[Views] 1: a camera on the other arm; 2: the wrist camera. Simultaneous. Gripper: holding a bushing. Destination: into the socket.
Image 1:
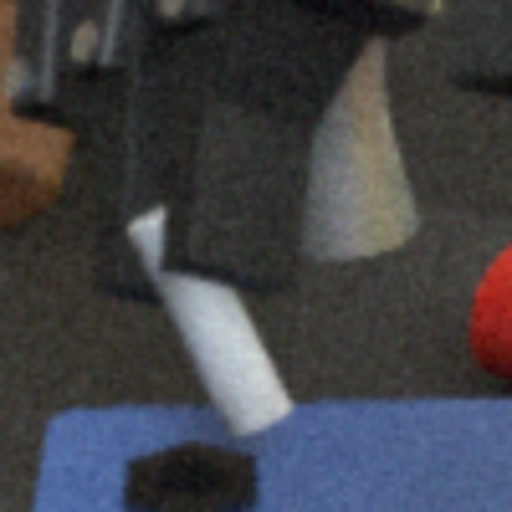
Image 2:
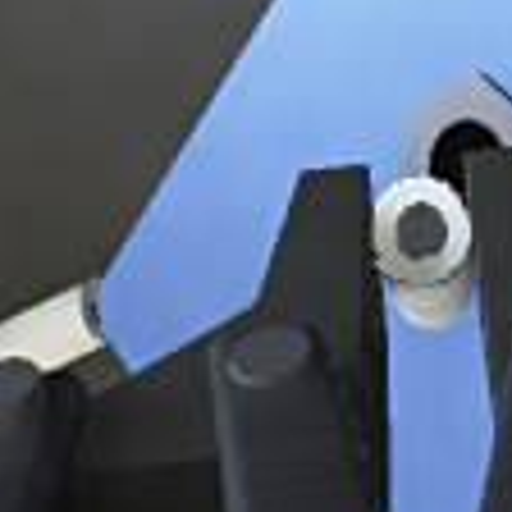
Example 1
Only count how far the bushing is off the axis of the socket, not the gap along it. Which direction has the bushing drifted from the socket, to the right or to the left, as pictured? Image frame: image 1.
It has drifted to the right.

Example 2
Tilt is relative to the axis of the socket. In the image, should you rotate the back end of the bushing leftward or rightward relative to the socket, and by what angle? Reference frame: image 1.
Rightward, 24°

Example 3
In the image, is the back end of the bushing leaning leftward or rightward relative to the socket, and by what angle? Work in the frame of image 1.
Leftward, 24°

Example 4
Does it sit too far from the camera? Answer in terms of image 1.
Yes.

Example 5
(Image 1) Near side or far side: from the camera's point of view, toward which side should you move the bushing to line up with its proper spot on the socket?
Near side

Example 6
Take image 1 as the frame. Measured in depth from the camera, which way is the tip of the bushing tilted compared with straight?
Toward the camera

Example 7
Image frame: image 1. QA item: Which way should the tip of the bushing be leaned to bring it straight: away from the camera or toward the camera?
The tip should be leaned 19° away from the camera.

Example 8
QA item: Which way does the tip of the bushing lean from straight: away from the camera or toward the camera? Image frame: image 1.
The tip leans 19° toward the camera.
